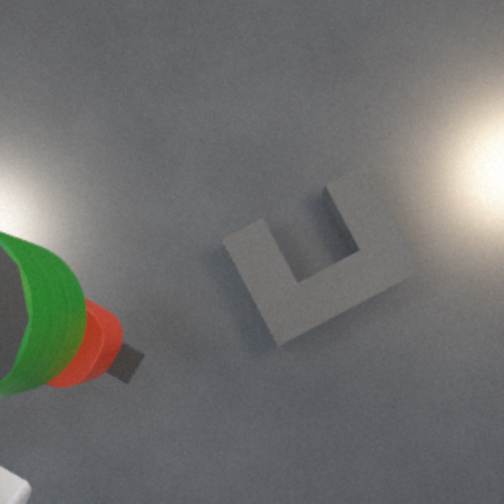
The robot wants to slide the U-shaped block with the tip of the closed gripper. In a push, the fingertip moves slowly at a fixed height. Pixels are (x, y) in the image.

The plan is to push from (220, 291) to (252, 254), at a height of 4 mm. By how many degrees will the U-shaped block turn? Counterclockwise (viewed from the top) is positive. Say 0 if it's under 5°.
-12
